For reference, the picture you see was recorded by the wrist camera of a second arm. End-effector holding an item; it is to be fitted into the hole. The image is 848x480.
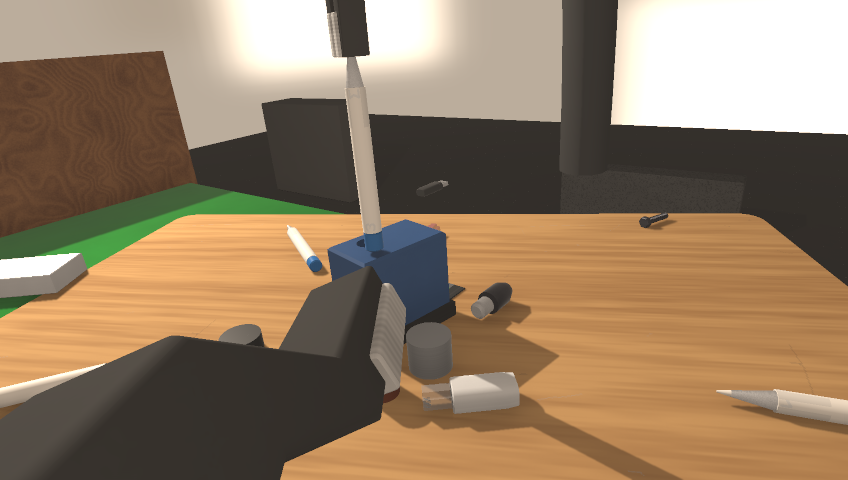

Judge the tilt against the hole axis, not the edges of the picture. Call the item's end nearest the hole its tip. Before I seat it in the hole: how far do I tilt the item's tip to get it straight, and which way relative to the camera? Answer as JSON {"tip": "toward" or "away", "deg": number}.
{"tip": "away", "deg": 3}

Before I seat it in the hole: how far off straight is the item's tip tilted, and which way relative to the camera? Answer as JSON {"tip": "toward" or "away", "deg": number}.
{"tip": "toward", "deg": 3}

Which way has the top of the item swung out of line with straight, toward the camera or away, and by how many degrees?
Away from the camera, 3°

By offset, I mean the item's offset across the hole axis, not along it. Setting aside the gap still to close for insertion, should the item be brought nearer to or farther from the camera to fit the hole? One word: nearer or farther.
farther

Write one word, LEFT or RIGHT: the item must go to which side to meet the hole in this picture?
LEFT

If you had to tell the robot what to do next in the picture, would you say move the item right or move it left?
I'd say move it left.

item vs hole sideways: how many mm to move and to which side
3.7 mm, left
